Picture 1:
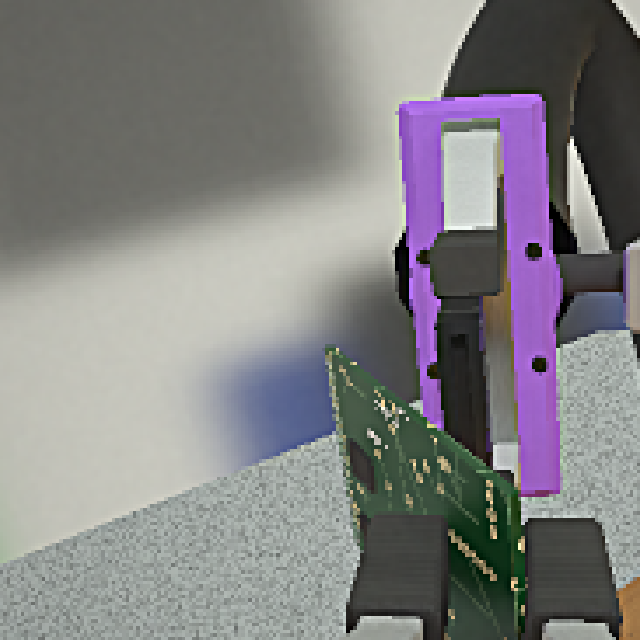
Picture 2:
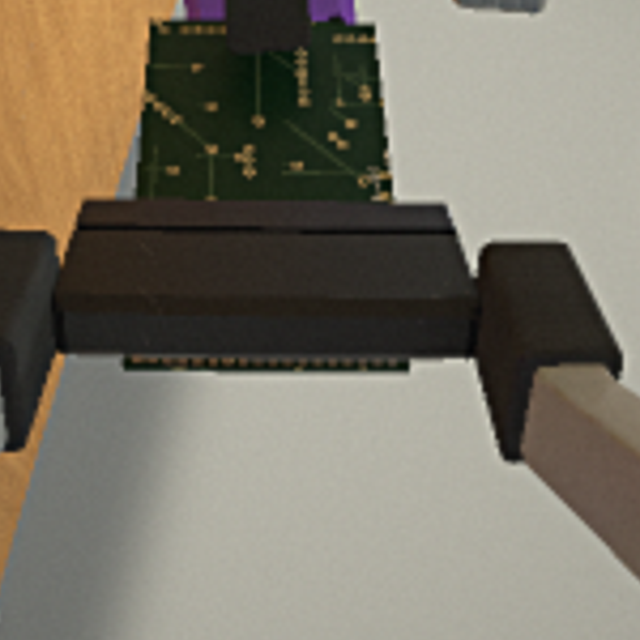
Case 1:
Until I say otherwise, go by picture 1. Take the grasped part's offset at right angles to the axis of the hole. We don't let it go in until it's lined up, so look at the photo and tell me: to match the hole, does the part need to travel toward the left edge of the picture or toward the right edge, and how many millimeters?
Toward the right edge, 21.0 mm

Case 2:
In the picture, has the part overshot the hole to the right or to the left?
It has overshot to the left.

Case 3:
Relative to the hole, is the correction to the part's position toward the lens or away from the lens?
Toward the lens

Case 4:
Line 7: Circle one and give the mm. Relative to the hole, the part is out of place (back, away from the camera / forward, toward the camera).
Back, away from the camera, 6.5 mm

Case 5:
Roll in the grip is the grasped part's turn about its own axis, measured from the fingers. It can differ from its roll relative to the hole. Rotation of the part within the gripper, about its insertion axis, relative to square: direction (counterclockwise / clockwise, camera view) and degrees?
counterclockwise, 7°

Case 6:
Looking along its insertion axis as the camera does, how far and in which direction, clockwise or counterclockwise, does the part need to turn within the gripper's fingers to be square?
It needs to turn 7° clockwise in the fingers.

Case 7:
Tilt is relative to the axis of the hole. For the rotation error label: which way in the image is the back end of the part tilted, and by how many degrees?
Right, 26°

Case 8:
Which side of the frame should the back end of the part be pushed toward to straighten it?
Left

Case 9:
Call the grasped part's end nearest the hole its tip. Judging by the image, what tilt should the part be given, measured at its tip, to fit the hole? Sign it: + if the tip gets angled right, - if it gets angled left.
26°

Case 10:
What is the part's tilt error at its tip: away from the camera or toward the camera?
The tip is off by 9° away from the camera.

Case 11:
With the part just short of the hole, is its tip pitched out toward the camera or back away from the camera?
Back away from the camera
